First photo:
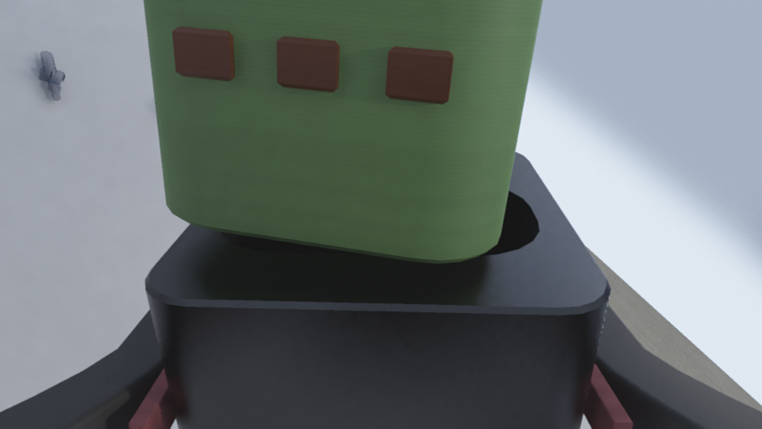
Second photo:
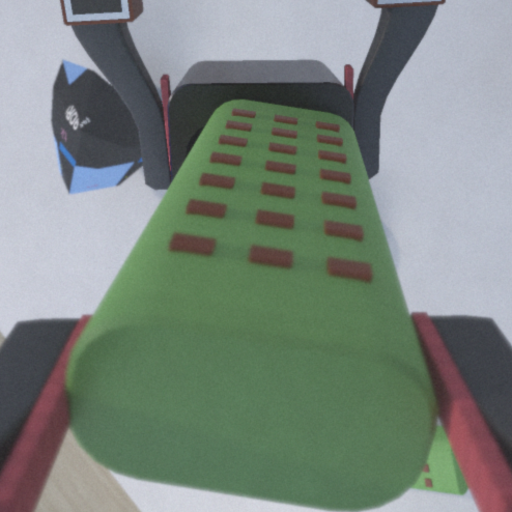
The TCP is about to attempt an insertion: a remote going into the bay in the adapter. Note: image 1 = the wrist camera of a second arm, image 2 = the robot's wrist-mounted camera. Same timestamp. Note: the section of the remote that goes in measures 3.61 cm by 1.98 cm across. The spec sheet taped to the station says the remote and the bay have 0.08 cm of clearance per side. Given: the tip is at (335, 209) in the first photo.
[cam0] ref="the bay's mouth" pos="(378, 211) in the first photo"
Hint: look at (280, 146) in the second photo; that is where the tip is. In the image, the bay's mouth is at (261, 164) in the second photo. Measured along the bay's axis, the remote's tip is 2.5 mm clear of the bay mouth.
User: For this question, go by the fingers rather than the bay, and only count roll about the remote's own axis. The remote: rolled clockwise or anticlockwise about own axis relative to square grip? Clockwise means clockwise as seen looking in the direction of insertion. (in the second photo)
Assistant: clockwise
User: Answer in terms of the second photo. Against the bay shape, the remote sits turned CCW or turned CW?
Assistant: CW
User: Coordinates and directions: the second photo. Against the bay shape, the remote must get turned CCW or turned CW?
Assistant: CCW
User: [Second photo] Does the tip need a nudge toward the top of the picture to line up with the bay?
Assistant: no
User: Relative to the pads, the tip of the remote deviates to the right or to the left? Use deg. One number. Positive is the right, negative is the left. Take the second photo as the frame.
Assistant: +4
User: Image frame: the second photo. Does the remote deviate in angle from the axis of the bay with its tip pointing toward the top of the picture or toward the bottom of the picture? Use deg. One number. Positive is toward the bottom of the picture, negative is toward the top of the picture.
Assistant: -1
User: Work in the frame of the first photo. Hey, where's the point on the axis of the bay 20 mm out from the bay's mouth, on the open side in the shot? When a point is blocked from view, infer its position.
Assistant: (377, 40)
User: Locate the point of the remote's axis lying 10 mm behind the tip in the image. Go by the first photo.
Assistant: (339, 121)
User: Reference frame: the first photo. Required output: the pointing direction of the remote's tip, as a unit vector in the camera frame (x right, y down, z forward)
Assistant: [-0.07, 0.91, 0.41]
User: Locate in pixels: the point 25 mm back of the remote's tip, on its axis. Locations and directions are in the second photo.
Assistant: (277, 176)
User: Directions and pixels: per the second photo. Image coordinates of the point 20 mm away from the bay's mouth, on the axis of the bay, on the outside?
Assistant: (263, 187)
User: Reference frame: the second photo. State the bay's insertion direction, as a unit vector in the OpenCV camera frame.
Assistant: [0.00, -0.36, 0.93]
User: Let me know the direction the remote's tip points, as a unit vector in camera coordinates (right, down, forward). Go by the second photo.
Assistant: [0.07, -0.38, 0.92]
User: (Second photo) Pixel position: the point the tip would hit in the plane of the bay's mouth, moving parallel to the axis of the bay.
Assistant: (280, 143)
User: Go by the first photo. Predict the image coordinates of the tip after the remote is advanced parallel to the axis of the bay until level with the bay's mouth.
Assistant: (336, 229)
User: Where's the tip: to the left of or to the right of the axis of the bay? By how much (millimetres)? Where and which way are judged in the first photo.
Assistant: left, 5 mm
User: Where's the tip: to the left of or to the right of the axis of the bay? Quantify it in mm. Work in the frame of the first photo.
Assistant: left, 5 mm
